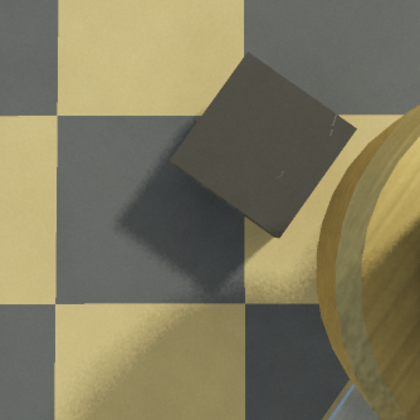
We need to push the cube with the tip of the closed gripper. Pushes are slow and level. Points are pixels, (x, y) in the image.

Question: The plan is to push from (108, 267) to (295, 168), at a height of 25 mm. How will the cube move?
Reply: It slides, and turns counterclockwise by about 30° (seen from above).
